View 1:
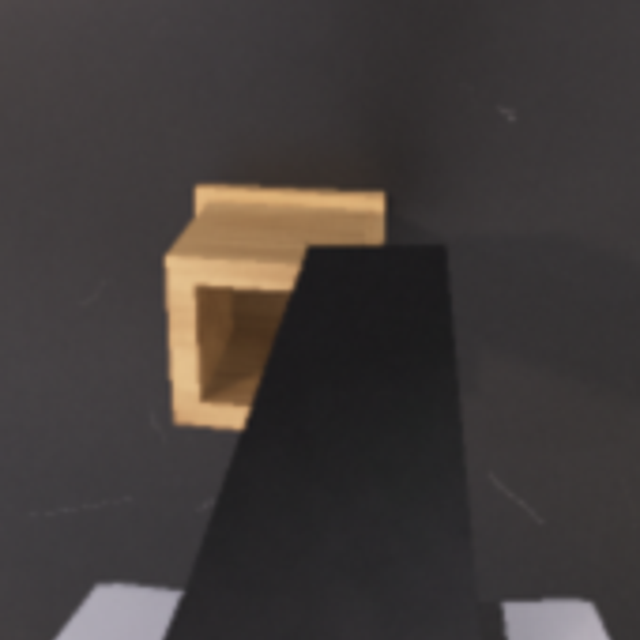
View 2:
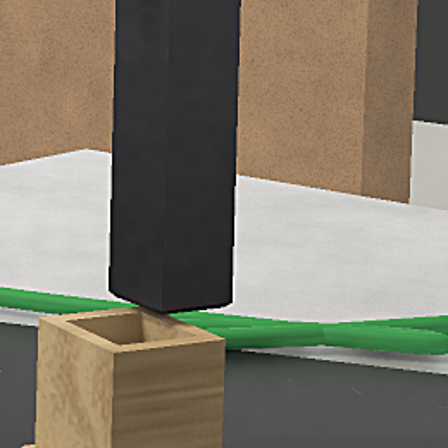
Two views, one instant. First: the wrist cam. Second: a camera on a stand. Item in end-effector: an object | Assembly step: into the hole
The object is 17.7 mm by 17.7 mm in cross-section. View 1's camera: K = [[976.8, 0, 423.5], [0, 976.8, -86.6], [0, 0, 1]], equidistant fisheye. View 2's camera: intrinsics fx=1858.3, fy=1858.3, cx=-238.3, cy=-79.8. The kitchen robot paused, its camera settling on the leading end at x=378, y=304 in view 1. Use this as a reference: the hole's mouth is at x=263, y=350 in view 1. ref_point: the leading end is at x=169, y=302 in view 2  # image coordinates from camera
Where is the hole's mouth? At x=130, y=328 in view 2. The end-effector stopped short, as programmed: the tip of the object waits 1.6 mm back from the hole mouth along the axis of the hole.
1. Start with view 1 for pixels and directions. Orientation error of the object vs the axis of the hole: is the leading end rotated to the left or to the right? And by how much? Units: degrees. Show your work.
Leading end at x=378, y=304
50 mm back along its center line: x=354, y=517
If it were straight, that would be at x=352, y=523
The difference has a component of 0.3 px to the right
At about 11.96 px/mm, that's 0.3 / 11.96 = 0.0 mm
Its rear end leans asin(0.0 / 50) = 0° that way
Final answer: 0 deg
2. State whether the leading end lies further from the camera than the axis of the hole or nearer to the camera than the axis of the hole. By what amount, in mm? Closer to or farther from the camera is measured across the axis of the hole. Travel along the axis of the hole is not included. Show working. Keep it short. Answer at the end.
View 1: leading end at x=378, y=304, hole at x=263, y=350
View 2: leading end at x=169, y=302, hole at x=130, y=328
Let g be the gap along the axis, d the offset away from view 1's camera, and s the offset to the right in view 1
s ≈ 13.3 mm
In view 1 it looks -10.8 mm out along the axis: 0.46 g + 0.89 d - 0.09 s = -10.8
In view 2 it looks 5.8 mm out along the axis: 0.96 g - 0.24 d + 0.1 s = 5.8
Solving: g = 1.7 mm, d = -11.7 mm
Final answer: nearer, 11.7 mm
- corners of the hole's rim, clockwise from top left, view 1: x=194, y=283, x=330, y=292, x=331, y=412, x=199, y=402
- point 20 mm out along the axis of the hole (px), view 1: x=237, y=420
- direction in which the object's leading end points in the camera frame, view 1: [0.00, 0.02, 1.00]
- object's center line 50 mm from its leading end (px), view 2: x=176, y=60
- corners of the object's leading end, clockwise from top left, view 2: x=116, y=297, x=175, y=290, x=223, y=307, x=162, y=314
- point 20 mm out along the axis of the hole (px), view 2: x=133, y=228
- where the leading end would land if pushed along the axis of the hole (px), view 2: x=169, y=310
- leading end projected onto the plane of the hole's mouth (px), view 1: x=378, y=300
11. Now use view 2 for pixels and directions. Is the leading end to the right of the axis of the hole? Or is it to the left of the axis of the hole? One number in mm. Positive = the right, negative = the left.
7.5
